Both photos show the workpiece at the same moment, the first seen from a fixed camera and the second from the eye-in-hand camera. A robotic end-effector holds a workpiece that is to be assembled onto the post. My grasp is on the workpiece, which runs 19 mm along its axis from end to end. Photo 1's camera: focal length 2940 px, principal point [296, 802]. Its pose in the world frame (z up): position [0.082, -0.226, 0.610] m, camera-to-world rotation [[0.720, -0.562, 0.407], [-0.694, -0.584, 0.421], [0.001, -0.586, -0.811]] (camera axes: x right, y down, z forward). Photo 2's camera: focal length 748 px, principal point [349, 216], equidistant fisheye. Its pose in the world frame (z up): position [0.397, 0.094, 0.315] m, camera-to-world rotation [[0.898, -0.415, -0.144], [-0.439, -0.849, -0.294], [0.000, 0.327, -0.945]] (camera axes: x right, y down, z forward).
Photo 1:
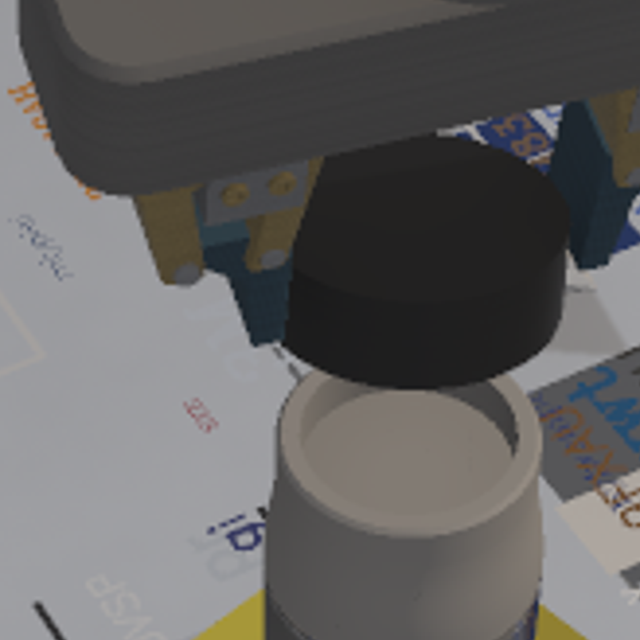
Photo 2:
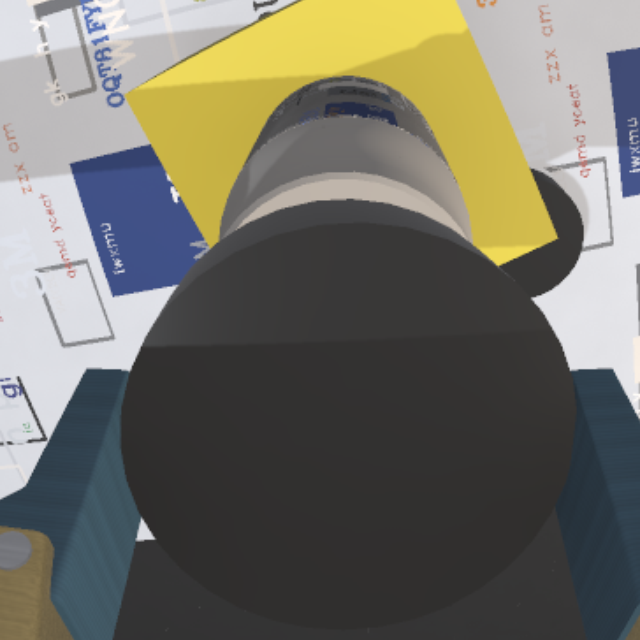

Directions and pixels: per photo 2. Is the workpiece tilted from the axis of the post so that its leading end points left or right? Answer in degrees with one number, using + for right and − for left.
-4

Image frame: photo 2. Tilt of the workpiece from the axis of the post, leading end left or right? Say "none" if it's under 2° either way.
Left

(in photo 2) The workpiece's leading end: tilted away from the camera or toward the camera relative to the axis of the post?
Away

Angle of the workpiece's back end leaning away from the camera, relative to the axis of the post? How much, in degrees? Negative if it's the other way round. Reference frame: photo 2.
-10

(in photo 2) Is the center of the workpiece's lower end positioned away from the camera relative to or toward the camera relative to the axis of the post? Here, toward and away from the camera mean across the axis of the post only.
Toward

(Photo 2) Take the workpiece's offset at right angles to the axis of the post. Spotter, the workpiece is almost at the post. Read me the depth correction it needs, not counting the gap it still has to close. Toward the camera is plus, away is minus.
-2.4 mm
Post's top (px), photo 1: [408, 432]
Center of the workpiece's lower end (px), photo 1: [410, 301]
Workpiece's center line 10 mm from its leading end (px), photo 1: [412, 255]
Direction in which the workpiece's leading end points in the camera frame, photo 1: [-0.01, 0.72, 0.69]
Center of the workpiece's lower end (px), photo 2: [343, 393]
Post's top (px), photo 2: [344, 308]
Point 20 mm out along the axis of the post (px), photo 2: [344, 363]
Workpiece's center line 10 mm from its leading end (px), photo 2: [348, 422]
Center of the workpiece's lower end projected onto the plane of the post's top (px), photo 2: [344, 296]
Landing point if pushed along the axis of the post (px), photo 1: [404, 423]
